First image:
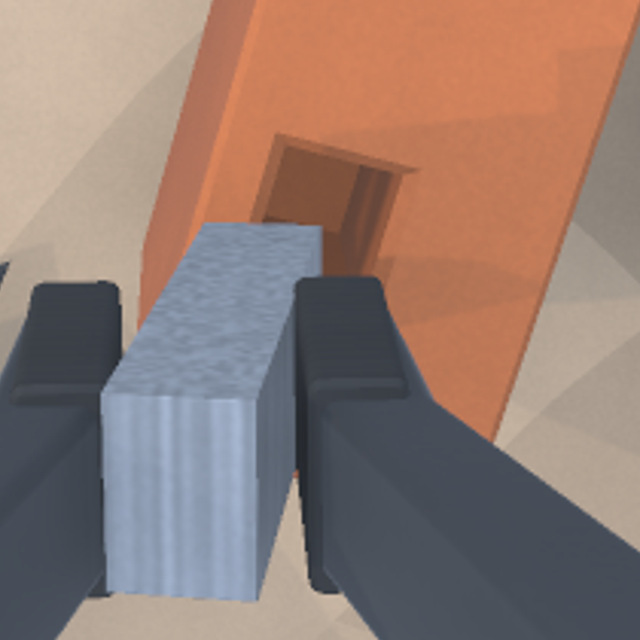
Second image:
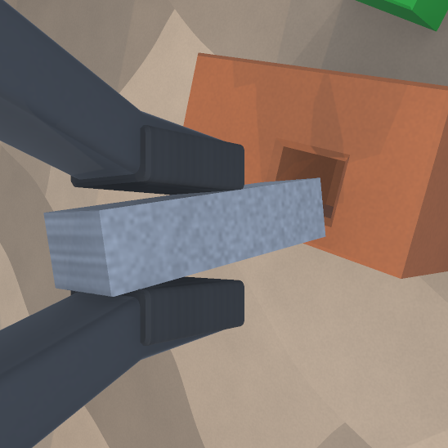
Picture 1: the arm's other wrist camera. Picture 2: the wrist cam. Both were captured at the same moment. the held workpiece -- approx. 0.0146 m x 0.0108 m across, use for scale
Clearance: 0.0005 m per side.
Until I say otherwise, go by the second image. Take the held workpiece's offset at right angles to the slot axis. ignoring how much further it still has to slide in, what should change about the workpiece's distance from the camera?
make it farther

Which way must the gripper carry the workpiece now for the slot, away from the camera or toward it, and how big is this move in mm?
Away from the camera, 4 mm.

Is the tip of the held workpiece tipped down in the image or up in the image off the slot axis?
Up

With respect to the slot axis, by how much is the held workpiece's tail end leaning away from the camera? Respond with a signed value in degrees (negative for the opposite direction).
4

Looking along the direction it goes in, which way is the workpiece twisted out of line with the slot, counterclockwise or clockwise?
It's twisted 17° counterclockwise out of line.
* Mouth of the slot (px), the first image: (322, 239)
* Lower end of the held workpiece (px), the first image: (263, 299)
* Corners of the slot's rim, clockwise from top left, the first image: (286, 149), (404, 180), (358, 326), (241, 297)
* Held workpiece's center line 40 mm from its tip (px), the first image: (191, 470)
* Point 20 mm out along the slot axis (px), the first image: (338, 324)
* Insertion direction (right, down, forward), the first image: [0.00, -0.26, 0.97]
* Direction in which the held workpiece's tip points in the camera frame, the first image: [0.17, -0.16, 0.97]
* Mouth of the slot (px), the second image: (302, 180)
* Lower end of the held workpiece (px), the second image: (292, 208)
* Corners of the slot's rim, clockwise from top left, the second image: (279, 145), (341, 160), (327, 218), (267, 199)
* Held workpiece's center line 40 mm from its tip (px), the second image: (108, 245)
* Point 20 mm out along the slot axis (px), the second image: (240, 171)
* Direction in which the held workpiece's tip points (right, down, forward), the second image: [0.66, -0.16, 0.73]
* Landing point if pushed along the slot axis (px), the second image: (314, 209)
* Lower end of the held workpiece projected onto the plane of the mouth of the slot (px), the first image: (260, 267)
